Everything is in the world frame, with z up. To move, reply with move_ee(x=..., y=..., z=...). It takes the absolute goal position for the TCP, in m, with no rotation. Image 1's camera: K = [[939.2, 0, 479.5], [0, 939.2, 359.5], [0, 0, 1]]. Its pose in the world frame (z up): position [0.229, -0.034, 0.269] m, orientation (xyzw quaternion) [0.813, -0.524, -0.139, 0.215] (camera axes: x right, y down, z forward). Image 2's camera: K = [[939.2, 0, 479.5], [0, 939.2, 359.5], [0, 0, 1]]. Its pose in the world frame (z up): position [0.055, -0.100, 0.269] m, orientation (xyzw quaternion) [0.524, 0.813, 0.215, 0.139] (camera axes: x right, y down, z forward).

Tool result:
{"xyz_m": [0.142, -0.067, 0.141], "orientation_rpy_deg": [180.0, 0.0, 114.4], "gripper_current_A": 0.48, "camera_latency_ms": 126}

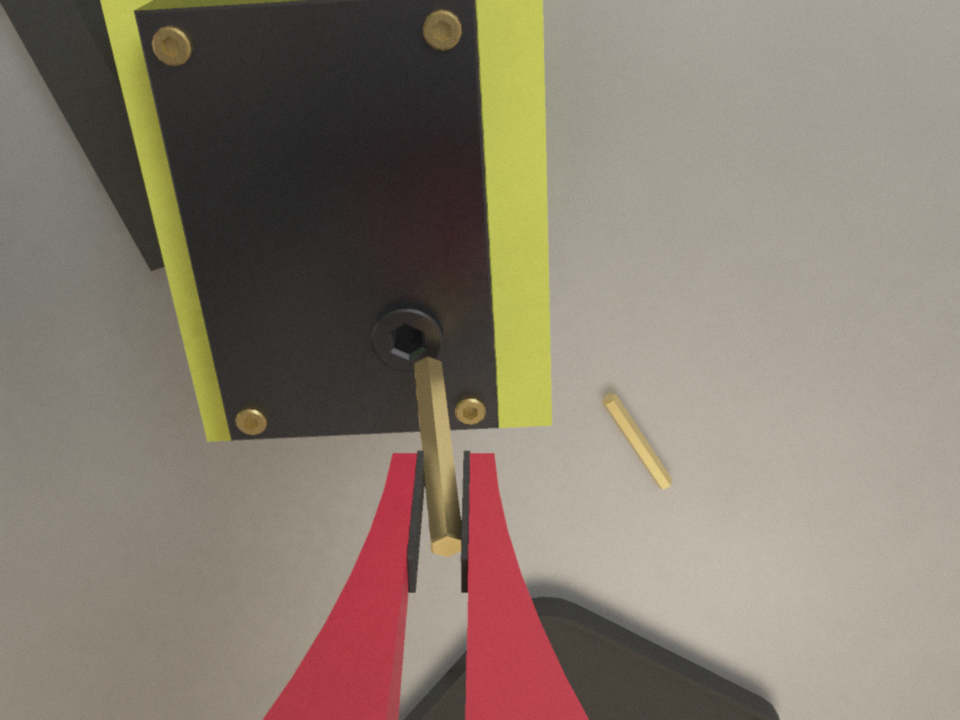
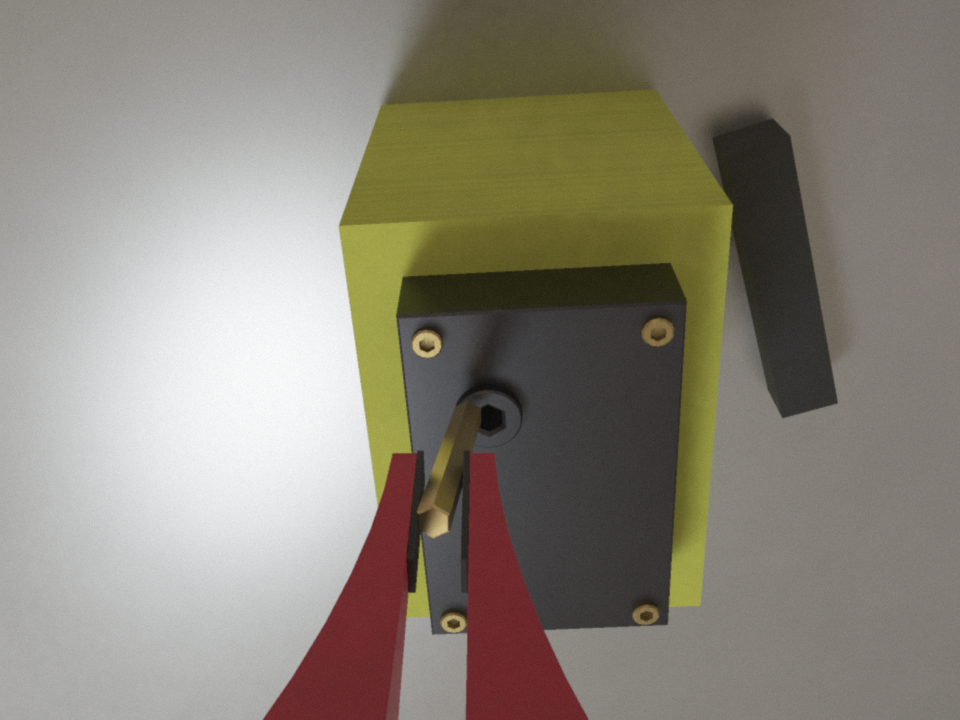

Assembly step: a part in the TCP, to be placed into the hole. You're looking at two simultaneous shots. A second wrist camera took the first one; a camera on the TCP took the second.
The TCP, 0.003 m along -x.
move_ee(x=0.139, y=-0.067, z=0.141)

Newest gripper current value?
0.48 A
